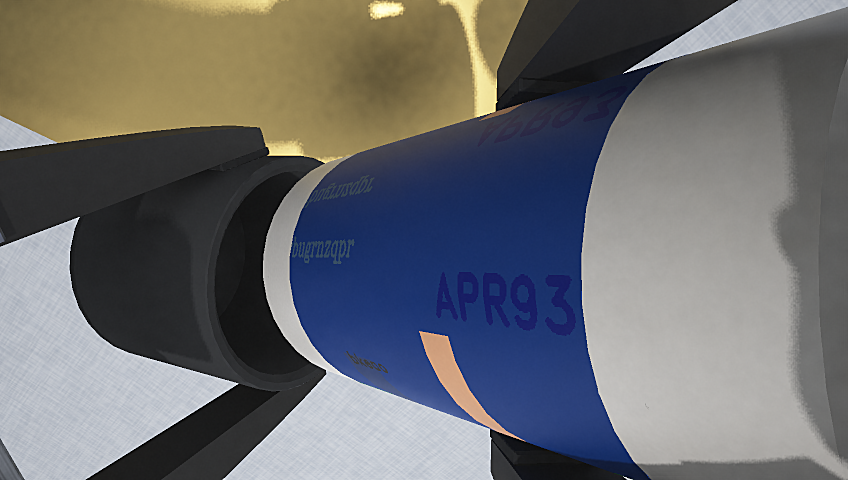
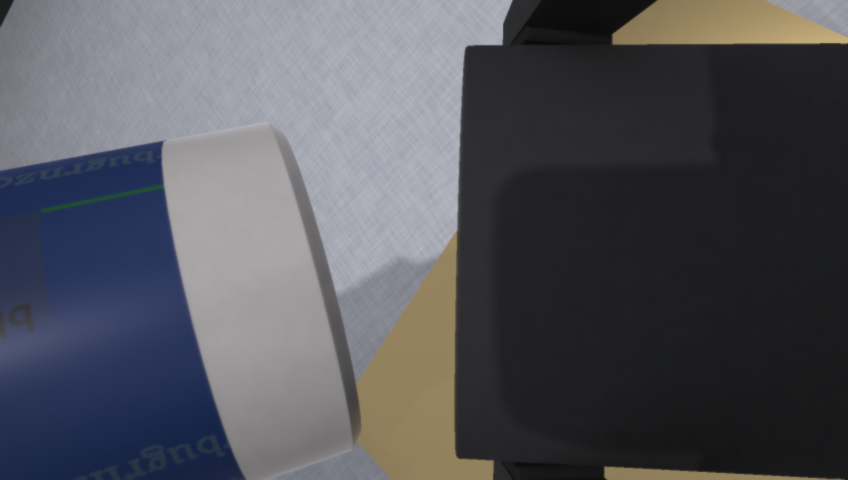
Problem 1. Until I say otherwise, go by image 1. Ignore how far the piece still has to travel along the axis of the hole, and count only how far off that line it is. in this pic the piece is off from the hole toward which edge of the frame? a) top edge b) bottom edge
a
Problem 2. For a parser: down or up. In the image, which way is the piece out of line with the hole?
up
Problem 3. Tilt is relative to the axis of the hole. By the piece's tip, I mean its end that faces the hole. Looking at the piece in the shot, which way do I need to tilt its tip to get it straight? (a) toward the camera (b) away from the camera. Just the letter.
a
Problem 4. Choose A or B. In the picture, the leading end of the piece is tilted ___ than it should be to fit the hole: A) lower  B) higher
A
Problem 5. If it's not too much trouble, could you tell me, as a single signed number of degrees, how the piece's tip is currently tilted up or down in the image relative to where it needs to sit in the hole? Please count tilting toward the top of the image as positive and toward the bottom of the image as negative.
-2°
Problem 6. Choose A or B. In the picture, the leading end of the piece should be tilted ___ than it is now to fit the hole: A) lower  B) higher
B
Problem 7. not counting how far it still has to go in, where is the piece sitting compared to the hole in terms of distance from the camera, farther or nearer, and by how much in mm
nearer, 5 mm
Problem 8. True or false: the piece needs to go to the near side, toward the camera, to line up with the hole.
False
